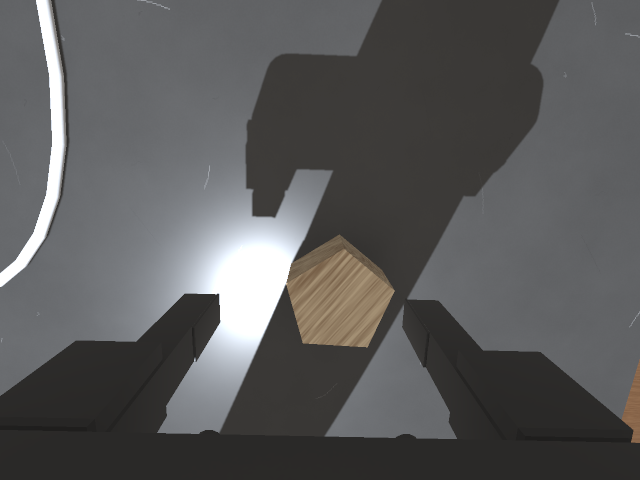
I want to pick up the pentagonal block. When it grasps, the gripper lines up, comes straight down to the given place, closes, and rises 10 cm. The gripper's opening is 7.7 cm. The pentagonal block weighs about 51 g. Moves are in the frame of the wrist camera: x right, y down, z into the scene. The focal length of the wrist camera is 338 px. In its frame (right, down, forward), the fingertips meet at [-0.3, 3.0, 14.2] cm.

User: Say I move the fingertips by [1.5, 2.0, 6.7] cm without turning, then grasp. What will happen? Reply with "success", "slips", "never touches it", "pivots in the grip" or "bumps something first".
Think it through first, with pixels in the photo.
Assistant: Open fingertips: [277, 318] and [401, 321]
Their height above the table: 1.7 cm
Way in: clear.
The fingers overlap it by 2.1 cm from their tips.
Width at the pads: 4.3 cm
Once gripped, the pads press on it about 20° from head-on.
Weight: about 51 g
Center of mass: [337, 291], 2.1 cm horizontally from the middle of where it's gripped
The pads can hold that.
Answer: success

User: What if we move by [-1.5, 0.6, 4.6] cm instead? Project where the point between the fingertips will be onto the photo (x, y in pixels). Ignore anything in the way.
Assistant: [286, 304]

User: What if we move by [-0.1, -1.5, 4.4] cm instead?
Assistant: [311, 267]

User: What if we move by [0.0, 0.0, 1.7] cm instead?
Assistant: [312, 302]

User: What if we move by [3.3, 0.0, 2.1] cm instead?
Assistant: [382, 301]
